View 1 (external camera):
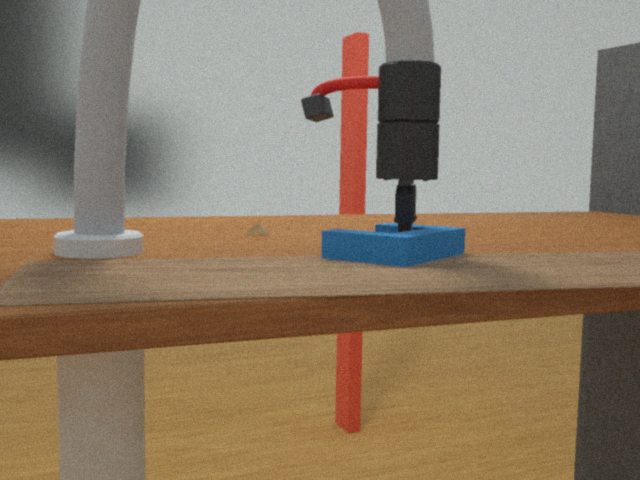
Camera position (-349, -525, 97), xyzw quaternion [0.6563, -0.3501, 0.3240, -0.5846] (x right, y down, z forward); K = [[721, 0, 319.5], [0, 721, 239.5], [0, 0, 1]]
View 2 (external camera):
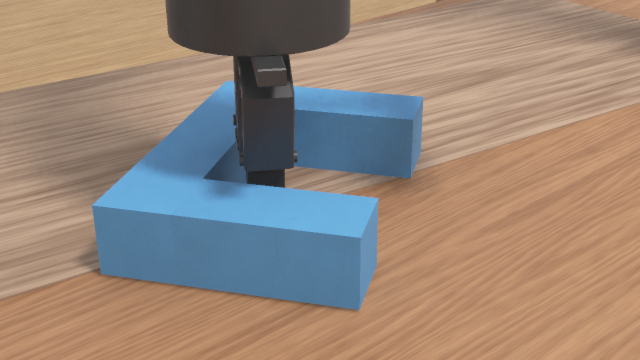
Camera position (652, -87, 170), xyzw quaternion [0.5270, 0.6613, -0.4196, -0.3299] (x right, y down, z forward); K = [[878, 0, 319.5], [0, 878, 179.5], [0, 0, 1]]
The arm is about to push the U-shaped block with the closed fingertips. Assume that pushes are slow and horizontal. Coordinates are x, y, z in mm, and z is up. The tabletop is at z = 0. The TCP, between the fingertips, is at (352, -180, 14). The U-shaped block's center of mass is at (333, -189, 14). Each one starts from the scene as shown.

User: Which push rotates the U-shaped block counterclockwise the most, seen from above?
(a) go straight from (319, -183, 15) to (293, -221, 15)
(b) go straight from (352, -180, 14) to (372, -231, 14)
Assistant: (a)

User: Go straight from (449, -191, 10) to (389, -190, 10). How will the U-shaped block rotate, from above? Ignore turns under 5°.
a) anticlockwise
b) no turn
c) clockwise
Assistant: b

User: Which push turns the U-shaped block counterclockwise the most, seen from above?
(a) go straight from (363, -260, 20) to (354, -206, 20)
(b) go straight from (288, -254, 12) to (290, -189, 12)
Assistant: (a)
